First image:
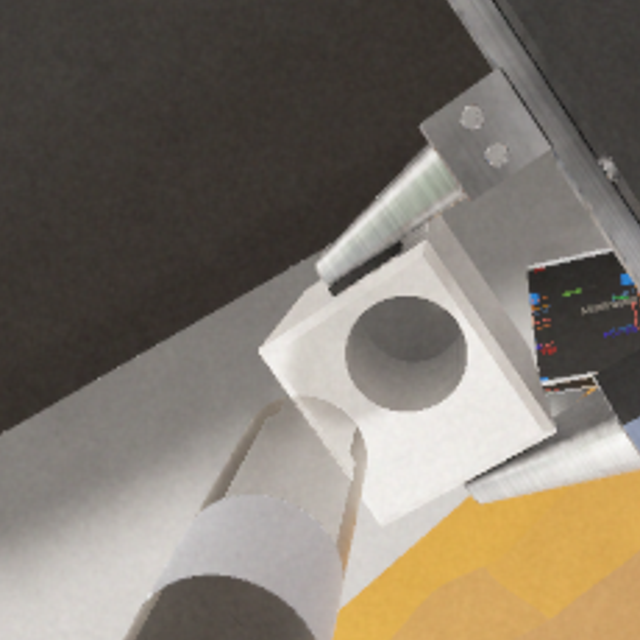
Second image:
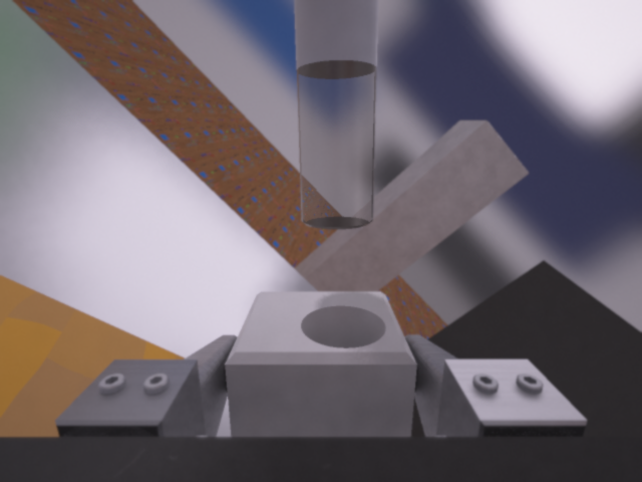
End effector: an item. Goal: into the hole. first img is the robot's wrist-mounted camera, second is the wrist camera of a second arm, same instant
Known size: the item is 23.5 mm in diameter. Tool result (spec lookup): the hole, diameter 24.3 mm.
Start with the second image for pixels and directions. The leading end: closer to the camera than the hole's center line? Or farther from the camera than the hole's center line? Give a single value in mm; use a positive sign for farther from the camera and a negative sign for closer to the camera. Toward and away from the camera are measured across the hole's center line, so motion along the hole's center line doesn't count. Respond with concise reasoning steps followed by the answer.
The second image: leading end at [337, 222], hole at [343, 324]
The first image: leading end at [304, 454], hole at [405, 355]
Let g be the gap along the axis, d the offset away from the second image's camera, and s the offset to the right in the second image
s ≈ -2.3 mm
In the second image it looks 32.6 mm out along the axis: 0.88 g + 0.48 d + 0.01 s = 32.6
In the first image it looks -14.8 mm across the axis (right is positive): -0.77 d - 0.64 s = -14.8
Solving: g = 25.5 mm, d = 21.1 mm
So: 21.1
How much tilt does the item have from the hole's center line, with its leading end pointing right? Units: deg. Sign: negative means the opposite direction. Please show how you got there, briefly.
Leading end at [337, 222]
50 mm back along its center line: [336, 54]
If it were straight, that would be at [339, 54]
The difference has a component of 2.9 px left
At about 3.42 px/mm, that's 2.9 / 3.42 = 0.8 mm
Its tail end leans asin(0.8 / 50) = 1° that way, so its leading end points right
So: 1
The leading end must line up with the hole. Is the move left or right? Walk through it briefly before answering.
Leading end at [337, 222], hole at [343, 324]
Gap along the axis ≈ 25.6 mm
Pushed straight in, it lands at [336, 294]
Its miss has a component of 7.2 px left
Scale that way ≈ 3.14 px/mm
Offset = 7.2 / 3.14 = 2.3 mm
So: Right
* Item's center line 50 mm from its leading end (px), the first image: [253, 587]
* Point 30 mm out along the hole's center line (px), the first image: [397, 398]
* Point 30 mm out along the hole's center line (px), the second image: [344, 222]
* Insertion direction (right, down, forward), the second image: [0.00, 0.97, 0.25]
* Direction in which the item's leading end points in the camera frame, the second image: [0.02, 0.97, 0.25]
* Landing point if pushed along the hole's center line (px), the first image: [321, 412]
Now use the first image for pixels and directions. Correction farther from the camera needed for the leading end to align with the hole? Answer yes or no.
No
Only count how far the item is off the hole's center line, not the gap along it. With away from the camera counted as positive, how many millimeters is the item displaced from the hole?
17.1 mm
